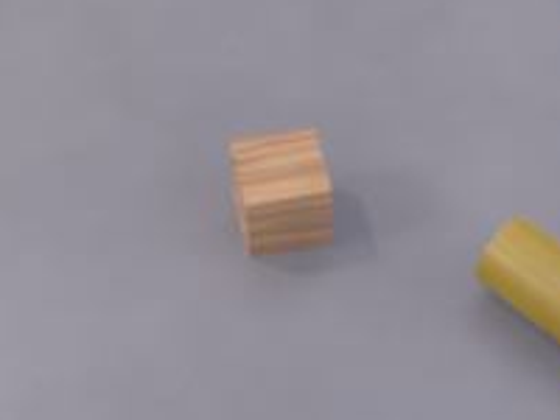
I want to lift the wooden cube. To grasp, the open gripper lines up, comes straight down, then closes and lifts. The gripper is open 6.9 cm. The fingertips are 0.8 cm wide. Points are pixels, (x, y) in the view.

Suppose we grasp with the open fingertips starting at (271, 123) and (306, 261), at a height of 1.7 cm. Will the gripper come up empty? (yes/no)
no
